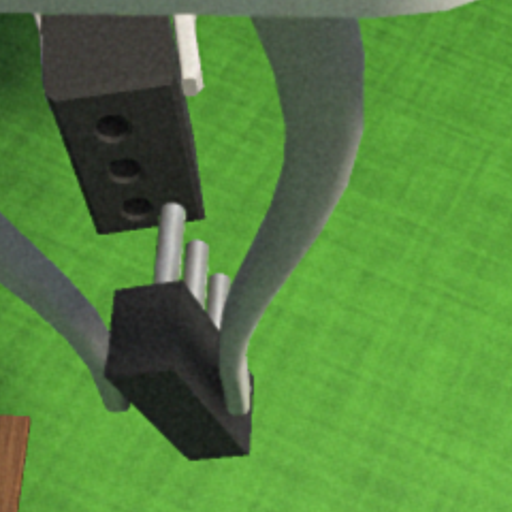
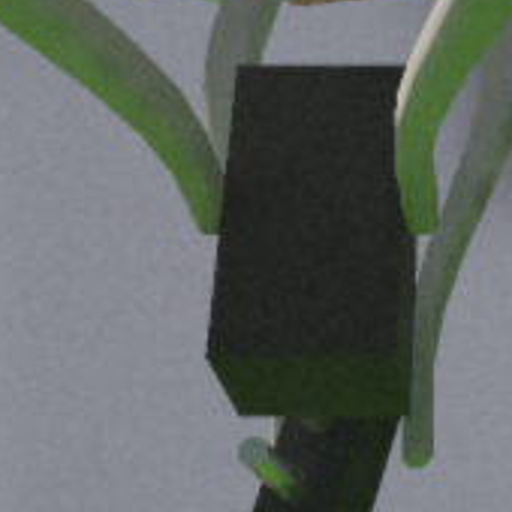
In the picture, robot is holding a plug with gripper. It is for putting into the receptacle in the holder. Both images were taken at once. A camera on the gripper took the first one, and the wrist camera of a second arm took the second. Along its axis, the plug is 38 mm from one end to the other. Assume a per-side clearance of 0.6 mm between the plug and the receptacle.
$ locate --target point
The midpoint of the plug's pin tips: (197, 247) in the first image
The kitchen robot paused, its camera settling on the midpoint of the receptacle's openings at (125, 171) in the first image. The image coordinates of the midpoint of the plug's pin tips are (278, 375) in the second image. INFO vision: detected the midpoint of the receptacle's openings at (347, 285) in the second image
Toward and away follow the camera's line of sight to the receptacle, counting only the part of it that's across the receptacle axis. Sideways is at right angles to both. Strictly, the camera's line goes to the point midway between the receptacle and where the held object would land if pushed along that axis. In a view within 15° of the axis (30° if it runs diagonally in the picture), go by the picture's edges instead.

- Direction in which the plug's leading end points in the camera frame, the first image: [0.02, -0.90, 0.42]
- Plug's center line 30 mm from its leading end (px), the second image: (339, 438)
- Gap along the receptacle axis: 15 mm
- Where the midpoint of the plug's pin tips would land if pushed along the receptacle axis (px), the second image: (262, 339)
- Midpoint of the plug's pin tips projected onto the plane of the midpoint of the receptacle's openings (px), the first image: (189, 189)

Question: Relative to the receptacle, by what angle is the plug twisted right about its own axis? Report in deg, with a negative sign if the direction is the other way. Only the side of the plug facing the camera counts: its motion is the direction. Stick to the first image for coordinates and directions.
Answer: -14.6

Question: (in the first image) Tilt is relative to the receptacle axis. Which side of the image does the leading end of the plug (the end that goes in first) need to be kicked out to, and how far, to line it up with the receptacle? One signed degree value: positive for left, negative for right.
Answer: 10.6°

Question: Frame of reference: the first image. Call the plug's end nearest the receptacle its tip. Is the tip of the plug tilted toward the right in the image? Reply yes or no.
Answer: yes

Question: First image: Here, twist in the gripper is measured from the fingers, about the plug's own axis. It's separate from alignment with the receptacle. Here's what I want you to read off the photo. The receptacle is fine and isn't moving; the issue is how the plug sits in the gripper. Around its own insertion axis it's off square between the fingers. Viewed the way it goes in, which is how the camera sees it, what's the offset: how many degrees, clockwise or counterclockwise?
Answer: 16.0 degrees counterclockwise

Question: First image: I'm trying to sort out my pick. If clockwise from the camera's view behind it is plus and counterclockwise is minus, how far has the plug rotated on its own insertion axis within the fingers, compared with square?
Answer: -16.0°

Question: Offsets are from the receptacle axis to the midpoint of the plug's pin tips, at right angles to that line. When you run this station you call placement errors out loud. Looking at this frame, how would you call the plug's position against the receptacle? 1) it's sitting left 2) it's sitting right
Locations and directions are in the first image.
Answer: 2

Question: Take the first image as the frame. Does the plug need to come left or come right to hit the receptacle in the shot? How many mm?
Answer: Left, 12 mm

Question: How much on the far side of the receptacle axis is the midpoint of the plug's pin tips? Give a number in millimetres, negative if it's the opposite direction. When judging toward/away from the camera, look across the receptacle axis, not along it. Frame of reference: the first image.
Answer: 7

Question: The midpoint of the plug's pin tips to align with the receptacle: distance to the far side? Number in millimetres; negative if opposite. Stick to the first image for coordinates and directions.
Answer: -7

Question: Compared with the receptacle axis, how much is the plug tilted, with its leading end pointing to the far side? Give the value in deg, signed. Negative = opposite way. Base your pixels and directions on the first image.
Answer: -1.6

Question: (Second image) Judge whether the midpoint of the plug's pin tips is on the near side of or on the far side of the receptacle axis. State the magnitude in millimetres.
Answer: Near side, 3 mm

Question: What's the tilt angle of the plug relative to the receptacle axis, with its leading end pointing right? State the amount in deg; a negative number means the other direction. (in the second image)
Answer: -9.6

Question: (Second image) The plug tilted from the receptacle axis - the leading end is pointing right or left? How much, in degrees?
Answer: Left, 9.6°
